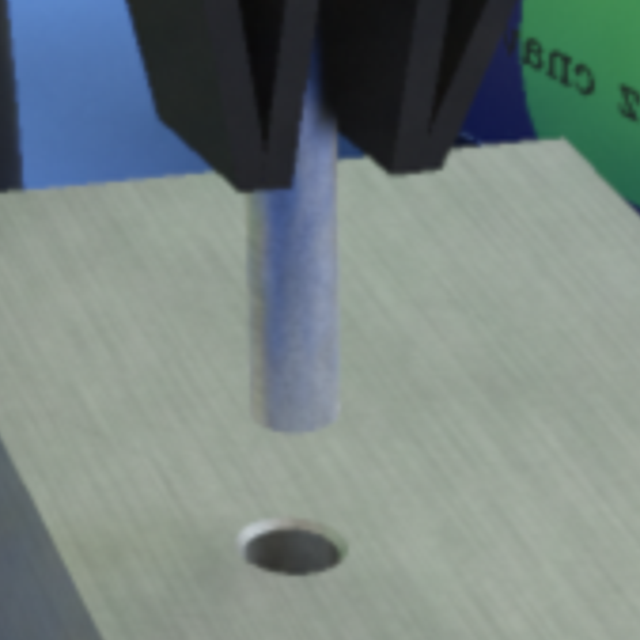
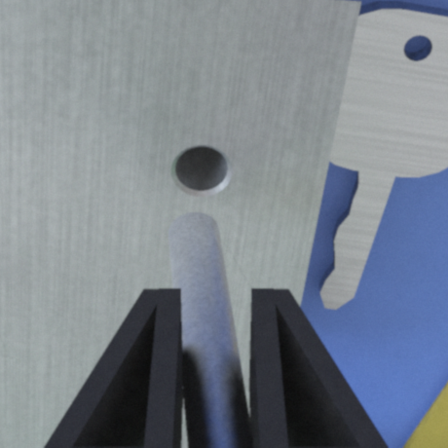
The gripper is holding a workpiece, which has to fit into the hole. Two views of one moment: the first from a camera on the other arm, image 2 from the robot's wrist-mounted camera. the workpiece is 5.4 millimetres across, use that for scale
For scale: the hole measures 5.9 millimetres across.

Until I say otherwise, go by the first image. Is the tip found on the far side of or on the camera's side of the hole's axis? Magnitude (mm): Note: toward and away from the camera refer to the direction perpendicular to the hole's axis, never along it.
Far side, 3 mm
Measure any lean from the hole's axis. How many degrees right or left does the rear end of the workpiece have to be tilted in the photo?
4° right.
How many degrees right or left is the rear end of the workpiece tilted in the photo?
4° left.
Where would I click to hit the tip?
(294, 411)
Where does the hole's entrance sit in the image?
(292, 546)
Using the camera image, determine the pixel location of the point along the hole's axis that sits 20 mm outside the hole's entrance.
(309, 250)
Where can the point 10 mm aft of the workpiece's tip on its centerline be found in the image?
(292, 263)
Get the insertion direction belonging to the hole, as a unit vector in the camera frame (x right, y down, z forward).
[-0.02, 0.87, 0.49]
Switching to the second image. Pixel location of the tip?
(193, 232)
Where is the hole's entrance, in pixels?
(201, 171)
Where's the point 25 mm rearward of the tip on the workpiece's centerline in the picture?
(216, 410)
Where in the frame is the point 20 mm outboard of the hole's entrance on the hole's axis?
(206, 285)
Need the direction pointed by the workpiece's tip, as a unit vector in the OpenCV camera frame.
[-0.10, -0.56, 0.83]
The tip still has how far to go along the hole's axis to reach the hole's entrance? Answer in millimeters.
8 mm
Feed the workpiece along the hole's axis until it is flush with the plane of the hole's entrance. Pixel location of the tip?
(192, 192)
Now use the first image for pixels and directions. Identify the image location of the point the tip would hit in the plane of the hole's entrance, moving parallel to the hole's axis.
(288, 521)
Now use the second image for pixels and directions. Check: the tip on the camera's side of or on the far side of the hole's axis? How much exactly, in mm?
Far side, 3 mm
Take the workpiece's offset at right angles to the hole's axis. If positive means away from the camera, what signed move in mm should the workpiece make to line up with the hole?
-3 mm
